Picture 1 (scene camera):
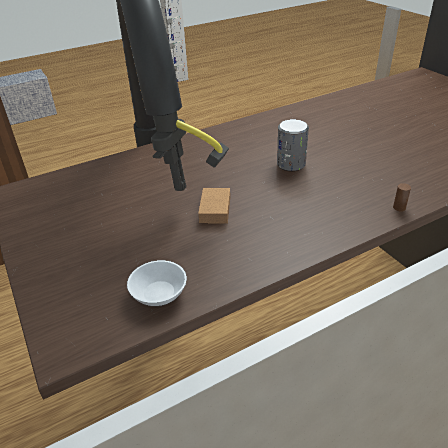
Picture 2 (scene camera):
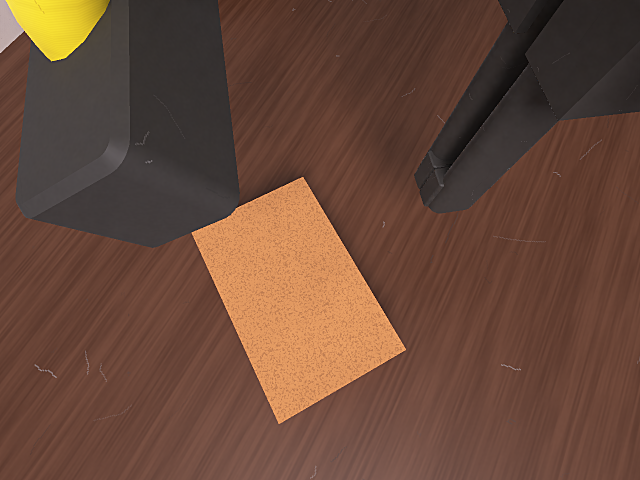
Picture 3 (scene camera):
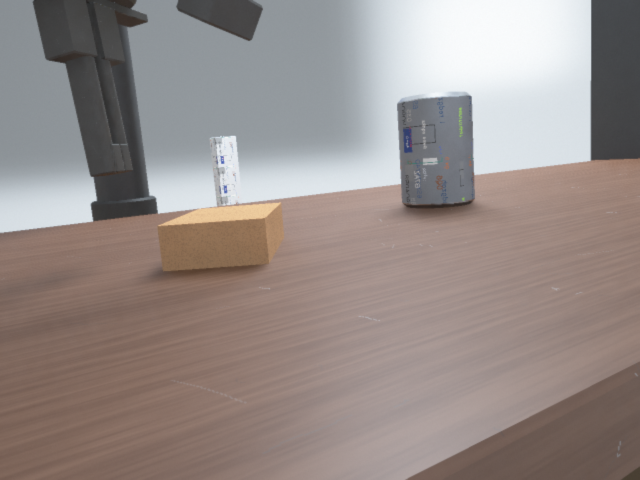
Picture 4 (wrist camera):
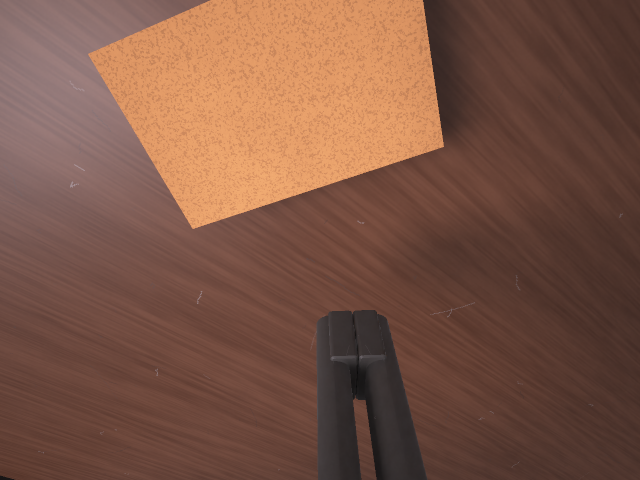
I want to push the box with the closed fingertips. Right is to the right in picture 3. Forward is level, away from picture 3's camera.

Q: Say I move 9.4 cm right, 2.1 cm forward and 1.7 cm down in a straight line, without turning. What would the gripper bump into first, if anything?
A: Nothing
